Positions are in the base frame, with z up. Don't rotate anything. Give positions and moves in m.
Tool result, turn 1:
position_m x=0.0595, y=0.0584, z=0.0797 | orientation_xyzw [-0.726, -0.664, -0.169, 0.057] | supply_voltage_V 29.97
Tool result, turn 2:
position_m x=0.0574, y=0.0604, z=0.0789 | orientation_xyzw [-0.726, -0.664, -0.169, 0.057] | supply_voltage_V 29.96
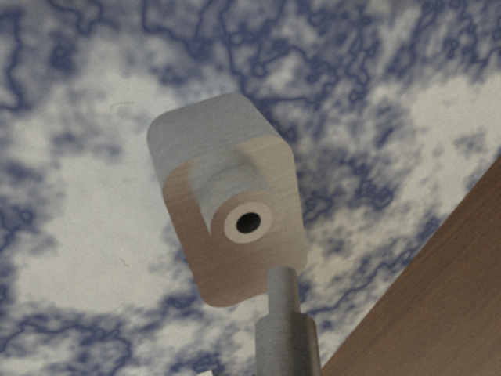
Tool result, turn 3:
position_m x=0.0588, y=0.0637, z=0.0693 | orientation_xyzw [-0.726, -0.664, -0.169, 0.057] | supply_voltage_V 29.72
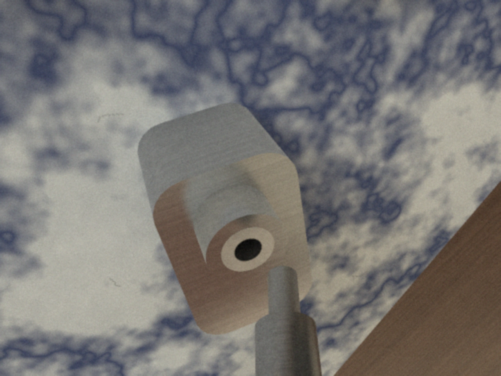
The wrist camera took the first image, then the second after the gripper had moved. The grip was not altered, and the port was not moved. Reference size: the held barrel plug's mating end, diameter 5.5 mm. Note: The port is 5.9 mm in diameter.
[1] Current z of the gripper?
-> 0.0693 m
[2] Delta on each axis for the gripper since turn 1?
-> x=-0.0007, y=0.0053, z=-0.0104
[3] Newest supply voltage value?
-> 29.72 V
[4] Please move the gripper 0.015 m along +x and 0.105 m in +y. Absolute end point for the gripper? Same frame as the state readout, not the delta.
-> x=0.0738, y=0.1687, z=0.0693
